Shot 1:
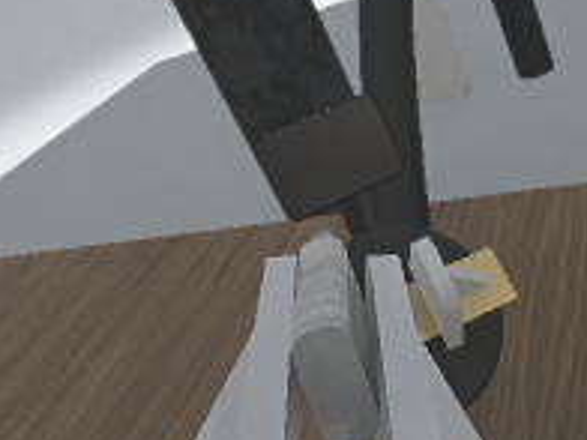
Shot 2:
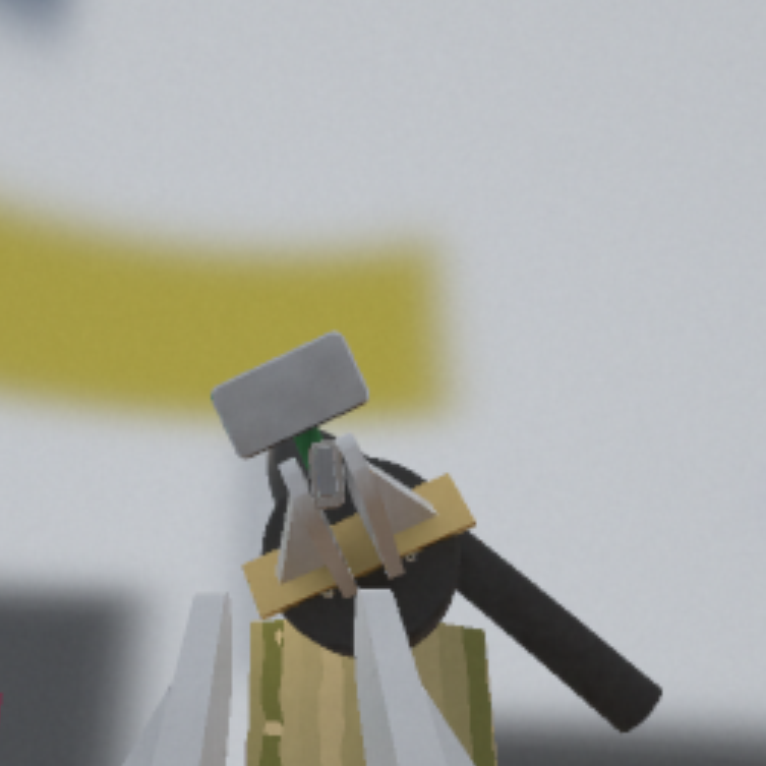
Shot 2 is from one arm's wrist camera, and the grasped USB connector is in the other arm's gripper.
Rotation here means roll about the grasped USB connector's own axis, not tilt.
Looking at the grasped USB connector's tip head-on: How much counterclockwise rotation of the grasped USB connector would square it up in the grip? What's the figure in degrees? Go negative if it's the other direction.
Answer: 19
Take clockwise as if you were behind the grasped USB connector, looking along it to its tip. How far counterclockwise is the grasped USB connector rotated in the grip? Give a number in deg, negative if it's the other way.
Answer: 19
